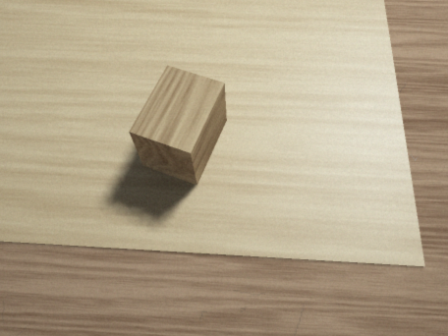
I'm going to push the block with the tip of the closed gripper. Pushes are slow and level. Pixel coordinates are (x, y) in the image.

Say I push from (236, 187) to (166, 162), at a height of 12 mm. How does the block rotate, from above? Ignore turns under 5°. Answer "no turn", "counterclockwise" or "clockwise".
clockwise
